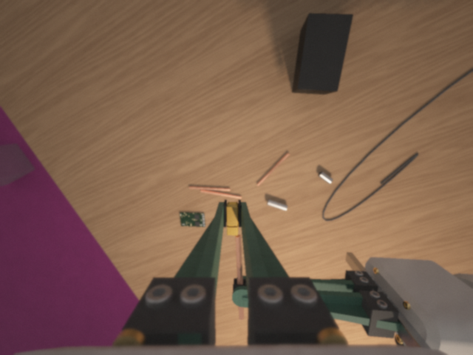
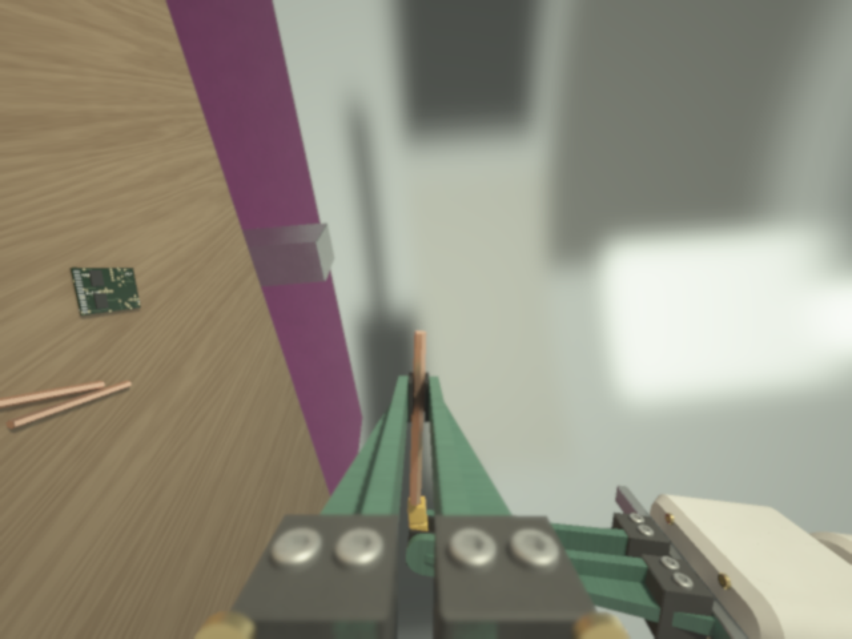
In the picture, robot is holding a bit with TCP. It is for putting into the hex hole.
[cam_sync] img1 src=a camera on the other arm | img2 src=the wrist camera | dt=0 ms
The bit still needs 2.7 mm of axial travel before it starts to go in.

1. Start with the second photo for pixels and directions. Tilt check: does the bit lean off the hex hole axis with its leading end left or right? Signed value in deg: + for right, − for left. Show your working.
Leading end at [414, 502]
50 mm back along its center line: [418, 387]
If it were straight, that would be at [404, 385]
The difference has a component of 14.2 px right
At about 2.53 px/mm, that's 14.2 / 2.53 = 5.6 mm
Its back end leans asin(5.6 / 50) = 6° that way, so its leading end points left
=> -6
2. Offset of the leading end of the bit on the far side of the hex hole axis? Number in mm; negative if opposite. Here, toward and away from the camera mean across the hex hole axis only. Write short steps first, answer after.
The second photo: leading end at [414, 502], hex hole at [416, 502]
The first photo: leading end at [238, 235], hex hole at [232, 232]
Let g be the gap along the axis, d the offset away from the second photo's camera, and s the offset to the right in the second photo
s ≈ -0.6 mm
In the second photo it looks 0.0 mm out along the axis: 0.84 g + 0.55 d = 0.0
In the first photo it looks 4.1 mm across the axis (right is positive): -0.98 d - 0.18 s = 4.1
Solving: g = 2.7 mm, d = -4.1 mm
=> -4.1
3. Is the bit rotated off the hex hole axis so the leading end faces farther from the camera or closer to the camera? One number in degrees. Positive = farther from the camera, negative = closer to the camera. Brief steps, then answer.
If it were straight, the bit would be seen about 57° from end-on
It's seen about 54° from end-on
Its back end leans 57 - 54 = 3° closer to the camera, so its leading end points farther from the camera
=> 3
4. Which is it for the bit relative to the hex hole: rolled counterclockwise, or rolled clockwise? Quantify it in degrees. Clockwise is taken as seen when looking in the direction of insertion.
Unclear from this view: probably between 12 degrees counterclockwise and 49 degrees counterclockwise. I'd look again from closer, or from another side.
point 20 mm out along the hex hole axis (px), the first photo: [232, 255]
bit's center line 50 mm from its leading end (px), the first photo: [240, 294]
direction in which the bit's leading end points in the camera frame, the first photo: [-0.04, -0.98, -0.19]
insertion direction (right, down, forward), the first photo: [0.00, -0.95, -0.30]
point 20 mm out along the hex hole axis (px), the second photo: [412, 458]
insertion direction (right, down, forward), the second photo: [0.08, 0.99, 0.12]
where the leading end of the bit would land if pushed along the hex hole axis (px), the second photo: [415, 508]
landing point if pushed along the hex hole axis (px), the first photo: [238, 232]
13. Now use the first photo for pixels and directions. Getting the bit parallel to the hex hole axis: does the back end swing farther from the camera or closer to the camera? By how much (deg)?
farther, 7 degrees
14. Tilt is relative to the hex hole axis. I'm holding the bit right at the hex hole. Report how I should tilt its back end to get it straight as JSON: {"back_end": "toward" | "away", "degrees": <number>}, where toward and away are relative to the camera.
{"back_end": "away", "degrees": 7}
